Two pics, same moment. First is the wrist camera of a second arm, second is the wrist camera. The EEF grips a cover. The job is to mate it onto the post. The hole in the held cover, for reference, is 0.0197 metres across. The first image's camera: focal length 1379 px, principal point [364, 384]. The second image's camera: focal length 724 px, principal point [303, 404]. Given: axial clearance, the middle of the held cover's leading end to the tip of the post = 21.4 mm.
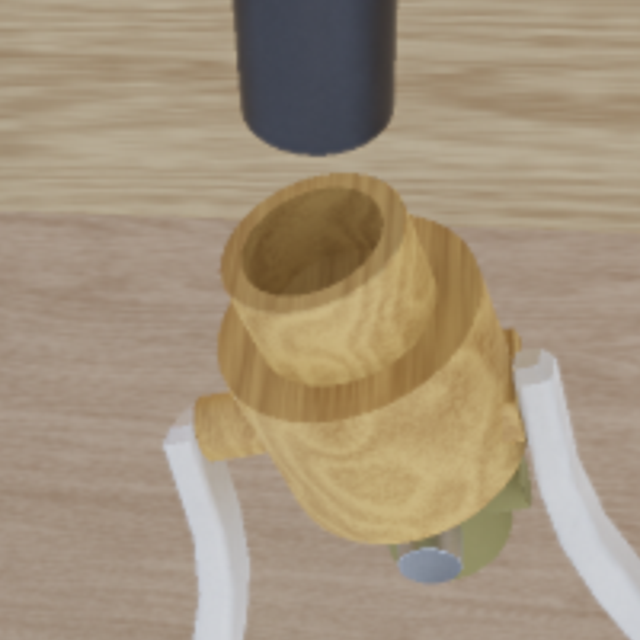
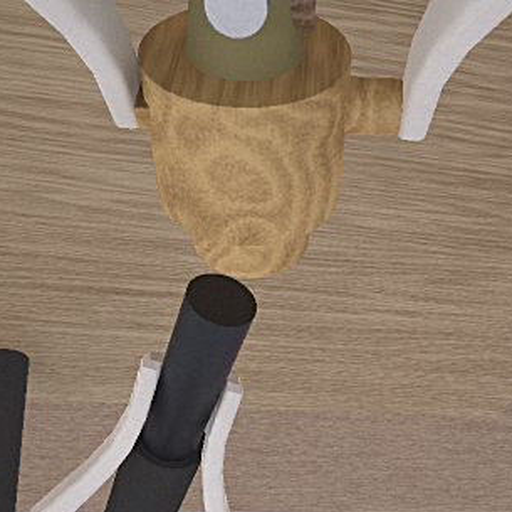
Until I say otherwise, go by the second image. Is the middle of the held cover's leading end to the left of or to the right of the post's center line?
right
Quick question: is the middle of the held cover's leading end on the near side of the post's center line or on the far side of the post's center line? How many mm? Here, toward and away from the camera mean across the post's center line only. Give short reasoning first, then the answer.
The second image: leading end at [251, 239], post at [222, 299]
The first image: leading end at [311, 240], post at [317, 104]
Let g be the gap along the axis, d the offset away from the second image's camera, and s the offset to the right in the second image
s ≈ 1.3 mm
In the second image it looks 15.0 mm out along the axis: 0.74 g + 0.67 d = 15.0
In the first image it looks 17.3 mm out along the axis: 0.77 g - 0.64 d + 0.05 s = 17.3
Solving: g = 21.4 mm, d = -1.2 mm
Final answer: near side, 1.2 mm
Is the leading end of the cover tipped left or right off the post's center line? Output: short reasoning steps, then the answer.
Leading end at [251, 239]
50 mm back along its center line: [244, 8]
If it were straight, that would be at [336, 24]
The difference has a component of 91.3 px left
At about 5.88 px/mm, that's 91.3 / 5.88 = 15.5 mm
Its back end leans asin(15.5 / 50) = 18° that way, so its leading end points right
Final answer: right
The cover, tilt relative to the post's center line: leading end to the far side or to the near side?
far side
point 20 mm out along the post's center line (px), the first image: [320, 224]
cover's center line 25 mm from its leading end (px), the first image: [370, 362]
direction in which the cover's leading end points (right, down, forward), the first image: [-0.31, -0.63, -0.72]
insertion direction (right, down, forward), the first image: [0.01, -0.62, -0.78]
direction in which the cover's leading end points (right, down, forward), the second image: [-0.03, 0.61, 0.79]
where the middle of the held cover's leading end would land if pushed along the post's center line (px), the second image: [225, 304]
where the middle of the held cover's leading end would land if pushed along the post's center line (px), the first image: [307, 112]
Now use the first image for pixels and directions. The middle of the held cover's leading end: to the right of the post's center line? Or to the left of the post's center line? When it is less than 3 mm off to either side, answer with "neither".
neither
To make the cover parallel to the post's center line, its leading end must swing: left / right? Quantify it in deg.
right, 18°
